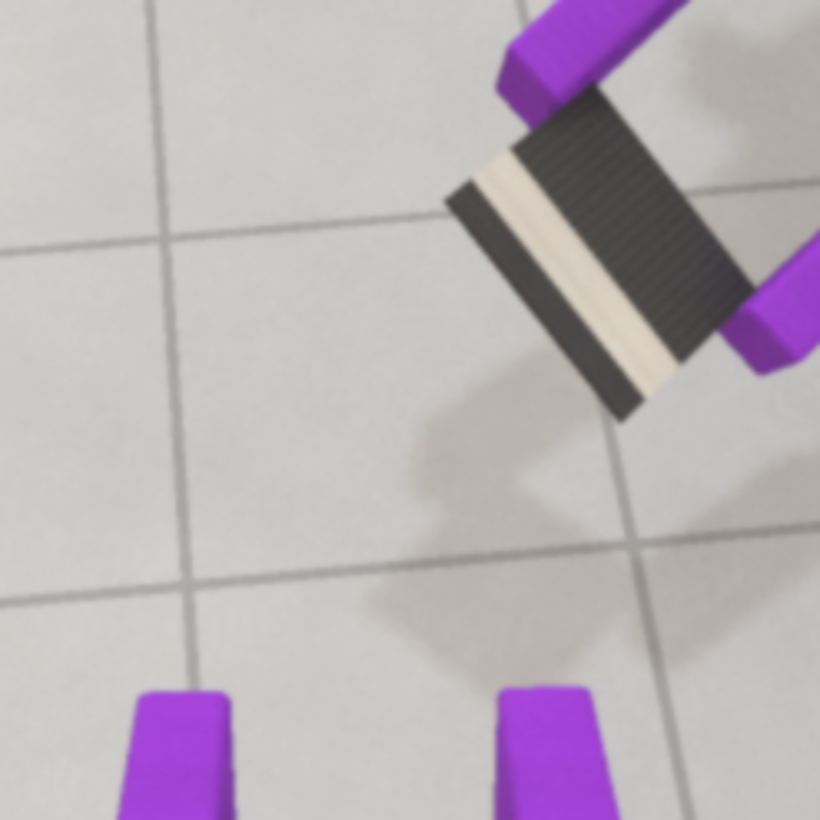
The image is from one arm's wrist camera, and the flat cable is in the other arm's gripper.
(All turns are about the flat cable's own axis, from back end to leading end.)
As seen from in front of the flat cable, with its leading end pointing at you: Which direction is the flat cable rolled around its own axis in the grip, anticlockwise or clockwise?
Clockwise
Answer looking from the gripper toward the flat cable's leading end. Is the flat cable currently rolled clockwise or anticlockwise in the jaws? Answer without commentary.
Anticlockwise
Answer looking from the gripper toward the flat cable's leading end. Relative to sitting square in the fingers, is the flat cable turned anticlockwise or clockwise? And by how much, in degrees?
6° anticlockwise
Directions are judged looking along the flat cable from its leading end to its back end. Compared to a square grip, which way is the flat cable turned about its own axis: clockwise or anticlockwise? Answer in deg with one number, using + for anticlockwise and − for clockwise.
-6
